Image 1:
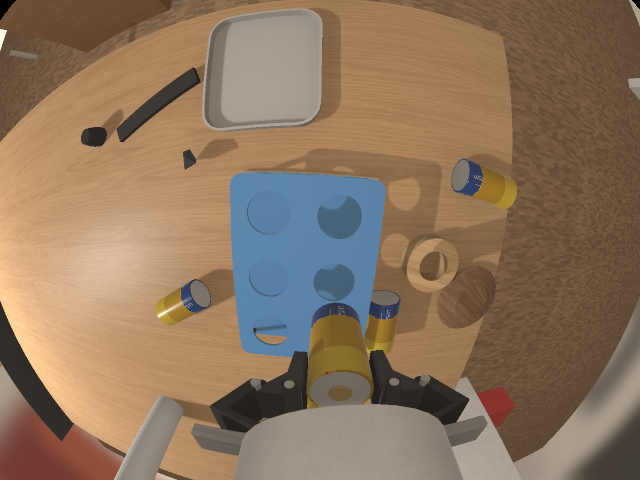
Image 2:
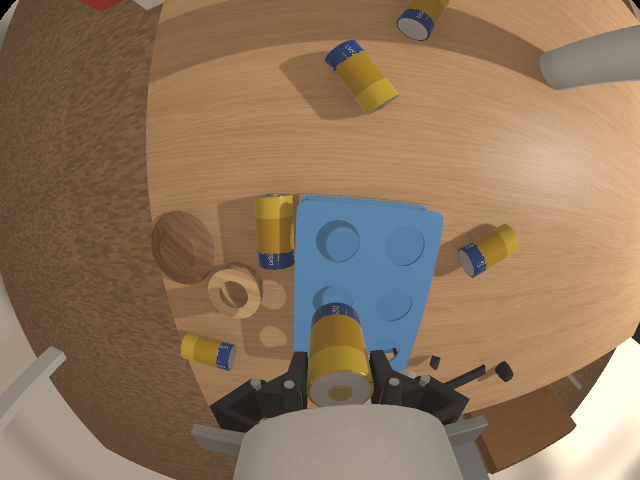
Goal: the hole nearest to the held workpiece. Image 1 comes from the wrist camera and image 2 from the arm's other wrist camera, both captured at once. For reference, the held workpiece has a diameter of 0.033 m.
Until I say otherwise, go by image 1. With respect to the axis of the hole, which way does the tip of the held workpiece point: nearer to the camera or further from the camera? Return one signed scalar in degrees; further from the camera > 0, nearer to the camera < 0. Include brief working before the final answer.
Tip at [335, 323]
50 mm back along its center line: [339, 376]
If it were straight, that would be at [339, 376]
The difference has a component of 0.0 px further from the camera
At about 1.26 px/mm, that's 0.0 / 1.26 = 0.0 mm
Its back end leans asin(0.0 / 50) = 0° that way
Answer: 0

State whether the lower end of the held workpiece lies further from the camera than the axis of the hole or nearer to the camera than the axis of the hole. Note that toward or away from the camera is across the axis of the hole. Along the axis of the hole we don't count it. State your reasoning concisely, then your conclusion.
Image 1: tip at [335, 323], hole at [334, 283]
Image 2: tip at [335, 323], hole at [332, 303]
Let g be the gap along the axis, d the offset away from image 1's camera, and s the offset to the right in image 1
s ≈ -1.5 mm
In image 1 it looks 27.4 mm out along the axis: 0.43 g + 0.9 d + 0.01 s = 27.4
In image 2 it looks 13.6 mm out along the axis: 0.51 g - 0.86 d + 0.02 s = 13.6
Solving: g = 43.2 mm, d = 9.8 mm
Answer: Further
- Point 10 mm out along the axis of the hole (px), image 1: [334, 288]
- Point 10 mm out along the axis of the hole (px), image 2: [332, 309]
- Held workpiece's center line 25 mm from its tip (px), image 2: [337, 346]
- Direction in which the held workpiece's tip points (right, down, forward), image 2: [0.00, -0.33, 0.94]
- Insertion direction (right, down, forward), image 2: [0.00, -0.33, 0.94]
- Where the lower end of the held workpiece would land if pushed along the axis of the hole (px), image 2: [333, 293]
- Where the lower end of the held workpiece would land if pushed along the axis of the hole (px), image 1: [333, 293]
